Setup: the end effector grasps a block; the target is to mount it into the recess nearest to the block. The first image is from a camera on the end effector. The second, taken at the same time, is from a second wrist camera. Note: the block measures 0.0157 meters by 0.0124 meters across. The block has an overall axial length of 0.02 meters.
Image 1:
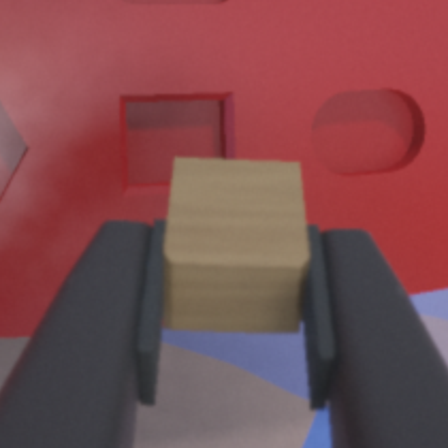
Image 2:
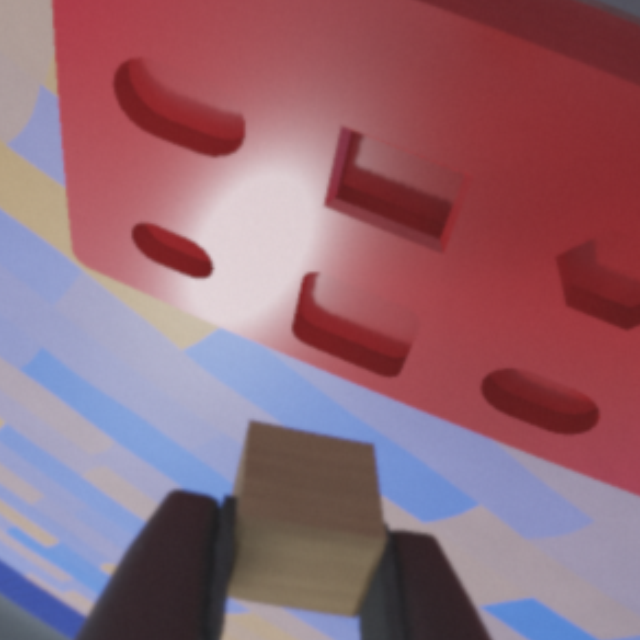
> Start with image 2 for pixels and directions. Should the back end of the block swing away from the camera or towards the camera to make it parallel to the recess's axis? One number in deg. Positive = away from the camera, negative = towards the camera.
31
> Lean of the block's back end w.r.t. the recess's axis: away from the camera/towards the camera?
towards
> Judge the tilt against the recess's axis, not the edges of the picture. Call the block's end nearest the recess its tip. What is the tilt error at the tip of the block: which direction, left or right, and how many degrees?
Left, 13°
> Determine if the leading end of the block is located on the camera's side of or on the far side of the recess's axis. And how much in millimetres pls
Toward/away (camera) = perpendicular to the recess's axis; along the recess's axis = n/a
camera's side, 3 mm
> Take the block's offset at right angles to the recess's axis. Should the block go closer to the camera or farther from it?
Farther
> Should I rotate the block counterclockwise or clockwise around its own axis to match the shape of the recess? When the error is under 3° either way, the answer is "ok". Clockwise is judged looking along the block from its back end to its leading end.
ok
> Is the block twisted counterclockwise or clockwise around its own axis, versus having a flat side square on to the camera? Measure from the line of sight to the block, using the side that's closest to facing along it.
clockwise
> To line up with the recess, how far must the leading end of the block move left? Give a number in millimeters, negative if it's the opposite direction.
5
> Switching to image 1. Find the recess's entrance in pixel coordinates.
x=178, y=143
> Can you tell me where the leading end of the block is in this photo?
x=235, y=194
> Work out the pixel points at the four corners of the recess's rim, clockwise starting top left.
x=127, y=102, x=226, y=99, x=229, y=182, x=129, y=188
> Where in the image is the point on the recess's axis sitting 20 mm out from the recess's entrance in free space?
x=205, y=152
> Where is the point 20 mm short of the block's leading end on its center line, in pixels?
x=234, y=299
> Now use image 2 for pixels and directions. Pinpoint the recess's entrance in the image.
x=394, y=192
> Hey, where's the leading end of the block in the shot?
x=300, y=467
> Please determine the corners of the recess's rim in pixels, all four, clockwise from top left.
x=348, y=135, x=462, y=179, x=437, y=245, x=332, y=203
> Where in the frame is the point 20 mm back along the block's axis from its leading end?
x=300, y=574
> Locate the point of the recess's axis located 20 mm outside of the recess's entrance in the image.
x=353, y=276
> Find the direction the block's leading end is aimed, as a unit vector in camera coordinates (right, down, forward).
[-0.02, -0.35, 0.94]
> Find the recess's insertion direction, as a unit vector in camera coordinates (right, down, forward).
[0.37, -0.66, 0.65]
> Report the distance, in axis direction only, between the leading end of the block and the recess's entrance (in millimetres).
54 mm
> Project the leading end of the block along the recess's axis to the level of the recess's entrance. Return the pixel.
x=426, y=193
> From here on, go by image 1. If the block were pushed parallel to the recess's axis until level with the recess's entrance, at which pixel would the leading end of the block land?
x=153, y=157
